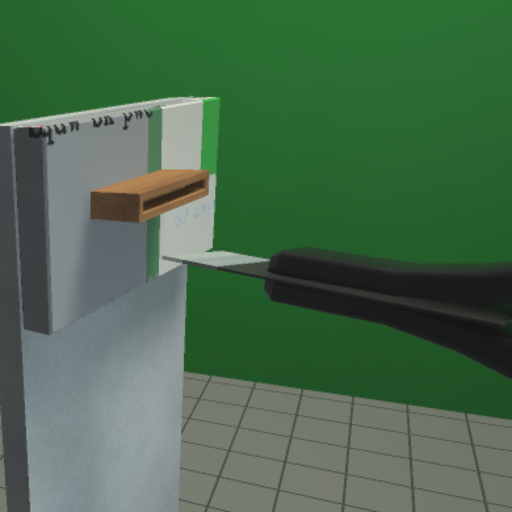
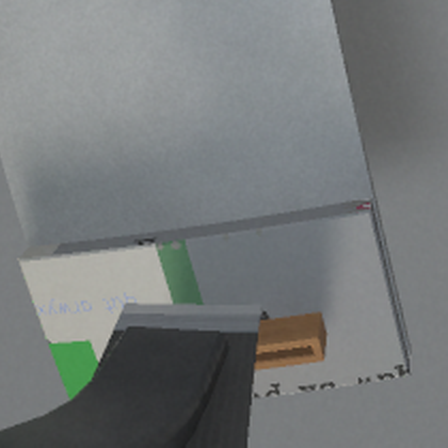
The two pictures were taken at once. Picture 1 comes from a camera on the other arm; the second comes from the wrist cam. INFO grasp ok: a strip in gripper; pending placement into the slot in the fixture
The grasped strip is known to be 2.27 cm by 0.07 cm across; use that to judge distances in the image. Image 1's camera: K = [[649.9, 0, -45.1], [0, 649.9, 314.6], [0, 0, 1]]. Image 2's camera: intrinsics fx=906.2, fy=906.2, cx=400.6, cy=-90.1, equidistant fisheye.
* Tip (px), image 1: x=194, y=254
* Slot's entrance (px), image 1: x=176, y=194
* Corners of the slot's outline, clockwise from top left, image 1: x=144, y=201, x=205, y=179, x=205, y=188, x=143, y=212
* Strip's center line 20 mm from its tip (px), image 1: x=305, y=276
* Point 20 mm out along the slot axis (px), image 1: x=298, y=200
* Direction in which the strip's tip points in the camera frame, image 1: [-0.67, -0.24, 0.71]
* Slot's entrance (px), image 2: x=244, y=360
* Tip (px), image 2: x=192, y=306
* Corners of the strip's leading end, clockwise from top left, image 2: x=127, y=303, x=259, y=304, x=259, y=308, x=127, y=306
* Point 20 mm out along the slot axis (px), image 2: x=227, y=426
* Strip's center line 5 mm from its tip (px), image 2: x=189, y=318
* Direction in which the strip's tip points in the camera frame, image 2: [-0.10, 0.00, 0.99]
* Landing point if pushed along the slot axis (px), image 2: x=193, y=303
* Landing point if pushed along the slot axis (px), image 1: x=188, y=254
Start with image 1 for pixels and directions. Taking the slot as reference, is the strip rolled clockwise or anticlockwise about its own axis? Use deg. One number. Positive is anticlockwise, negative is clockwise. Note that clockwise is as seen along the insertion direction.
-11
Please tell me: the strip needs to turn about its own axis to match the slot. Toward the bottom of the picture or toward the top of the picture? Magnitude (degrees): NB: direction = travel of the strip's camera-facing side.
11 degrees down
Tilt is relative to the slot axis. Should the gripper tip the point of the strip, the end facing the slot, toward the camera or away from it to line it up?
Toward the camera
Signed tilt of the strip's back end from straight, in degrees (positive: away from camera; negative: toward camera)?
-4°
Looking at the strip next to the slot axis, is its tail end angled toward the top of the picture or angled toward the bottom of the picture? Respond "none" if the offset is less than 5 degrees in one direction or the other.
none
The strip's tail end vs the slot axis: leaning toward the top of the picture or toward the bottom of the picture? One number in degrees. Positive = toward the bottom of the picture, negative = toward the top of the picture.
+4
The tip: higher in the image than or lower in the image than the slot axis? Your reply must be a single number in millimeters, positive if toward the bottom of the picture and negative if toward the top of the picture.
+11
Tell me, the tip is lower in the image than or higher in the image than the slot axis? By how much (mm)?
11 mm lower
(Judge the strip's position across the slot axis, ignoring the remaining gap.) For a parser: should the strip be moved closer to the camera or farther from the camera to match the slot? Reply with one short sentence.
It should be moved closer to the camera.
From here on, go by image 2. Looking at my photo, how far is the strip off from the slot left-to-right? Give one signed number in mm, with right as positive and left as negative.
-11 mm
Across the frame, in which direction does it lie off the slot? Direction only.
left
